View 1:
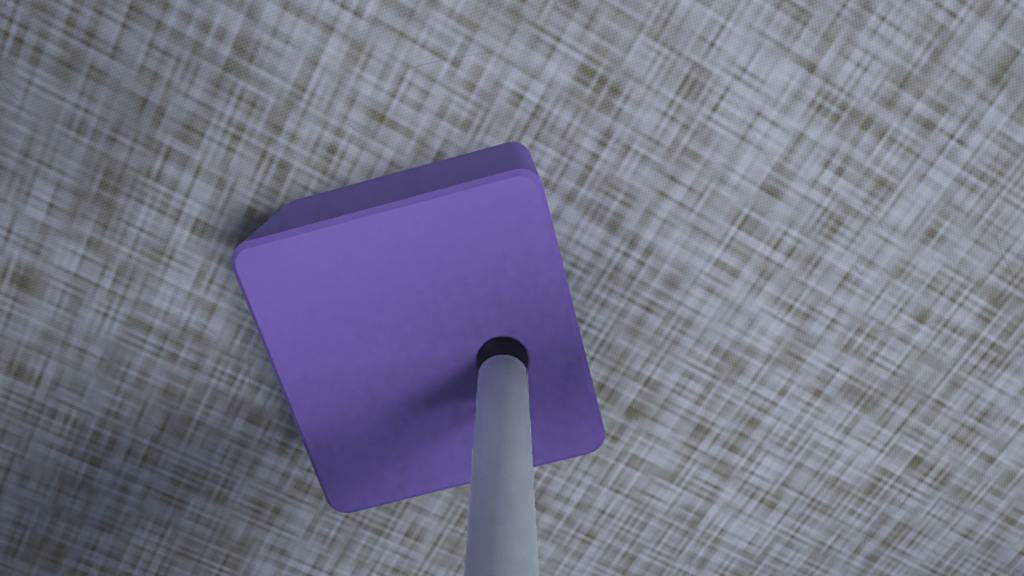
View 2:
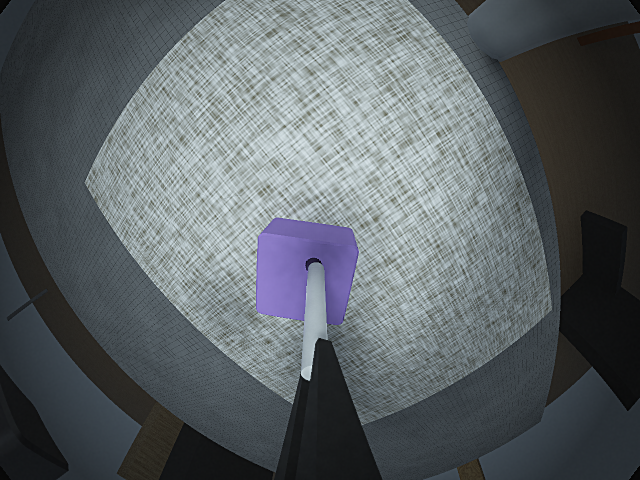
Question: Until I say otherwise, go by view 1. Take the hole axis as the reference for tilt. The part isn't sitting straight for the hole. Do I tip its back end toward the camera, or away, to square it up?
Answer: Toward
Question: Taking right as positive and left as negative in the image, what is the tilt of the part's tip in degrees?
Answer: 2°
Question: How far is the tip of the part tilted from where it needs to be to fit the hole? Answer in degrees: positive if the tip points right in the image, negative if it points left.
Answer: +2°
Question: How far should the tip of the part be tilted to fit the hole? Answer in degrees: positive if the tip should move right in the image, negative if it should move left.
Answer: -2°
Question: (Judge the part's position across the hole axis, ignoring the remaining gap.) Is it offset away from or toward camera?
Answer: Away
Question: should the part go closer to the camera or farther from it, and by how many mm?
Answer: closer to the camera, 2.1 mm
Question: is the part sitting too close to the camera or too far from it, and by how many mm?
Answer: too far from the camera, 2.1 mm
